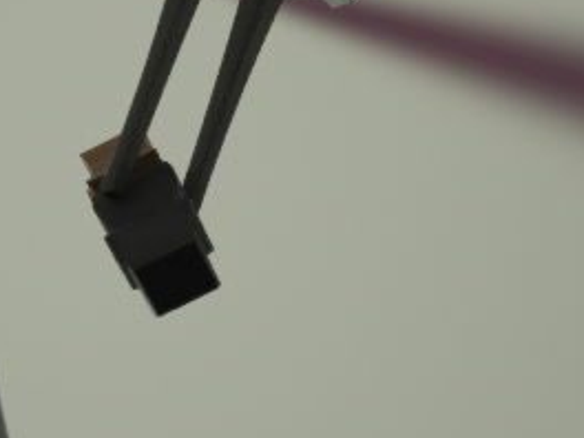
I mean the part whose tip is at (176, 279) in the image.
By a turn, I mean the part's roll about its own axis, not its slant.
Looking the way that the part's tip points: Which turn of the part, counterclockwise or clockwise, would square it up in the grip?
clockwise

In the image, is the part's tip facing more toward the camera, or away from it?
toward

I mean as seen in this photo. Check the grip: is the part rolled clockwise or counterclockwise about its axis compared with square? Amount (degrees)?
clockwise, 24°
